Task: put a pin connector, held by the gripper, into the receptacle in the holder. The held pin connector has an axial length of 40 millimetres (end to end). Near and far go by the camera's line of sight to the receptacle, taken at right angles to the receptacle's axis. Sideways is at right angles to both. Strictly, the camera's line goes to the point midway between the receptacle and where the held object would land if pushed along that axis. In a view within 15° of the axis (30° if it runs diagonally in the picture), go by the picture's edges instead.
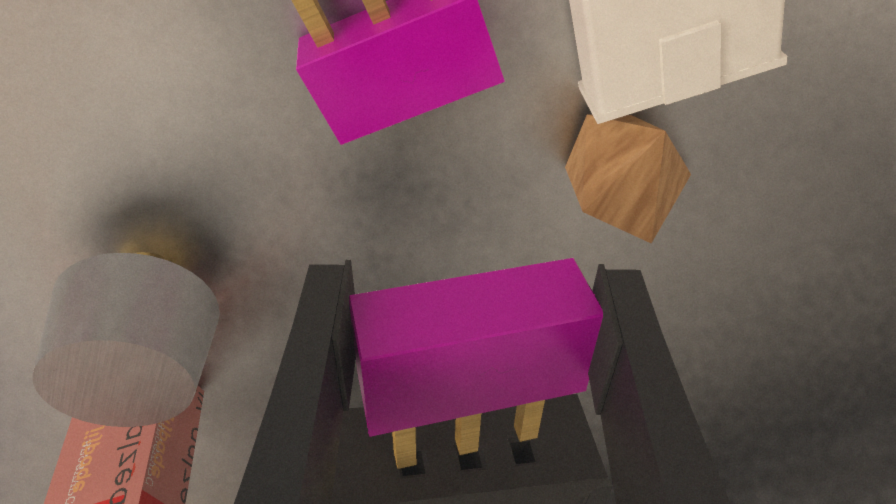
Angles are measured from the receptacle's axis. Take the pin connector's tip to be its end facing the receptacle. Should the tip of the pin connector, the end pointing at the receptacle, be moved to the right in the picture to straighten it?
No
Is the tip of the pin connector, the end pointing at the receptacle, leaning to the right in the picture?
Yes
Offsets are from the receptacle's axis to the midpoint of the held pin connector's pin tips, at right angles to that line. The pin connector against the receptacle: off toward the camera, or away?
toward the camera
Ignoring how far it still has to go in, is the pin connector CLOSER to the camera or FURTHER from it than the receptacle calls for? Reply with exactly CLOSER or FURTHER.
CLOSER
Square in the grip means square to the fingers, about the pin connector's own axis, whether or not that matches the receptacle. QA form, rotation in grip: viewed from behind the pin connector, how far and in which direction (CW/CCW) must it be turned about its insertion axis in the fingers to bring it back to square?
15° CW
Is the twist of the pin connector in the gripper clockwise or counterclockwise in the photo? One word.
counterclockwise
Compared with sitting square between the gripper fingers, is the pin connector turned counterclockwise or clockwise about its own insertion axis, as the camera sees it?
Counterclockwise
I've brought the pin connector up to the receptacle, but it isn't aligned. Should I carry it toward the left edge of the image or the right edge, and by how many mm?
The right edge, 1.9 mm
